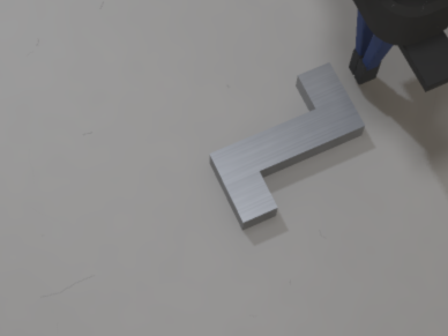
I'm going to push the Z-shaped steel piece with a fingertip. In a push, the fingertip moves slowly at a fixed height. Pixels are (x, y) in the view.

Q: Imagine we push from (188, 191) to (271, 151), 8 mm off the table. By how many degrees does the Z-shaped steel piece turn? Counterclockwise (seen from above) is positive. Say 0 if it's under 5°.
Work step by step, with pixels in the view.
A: In the view, it goes mostly right.
The center of mass is at (287, 144).
The push's line passes through the center of mass.
Pushing right, through the center of mass, slides it with almost no turn.
Answer: 0
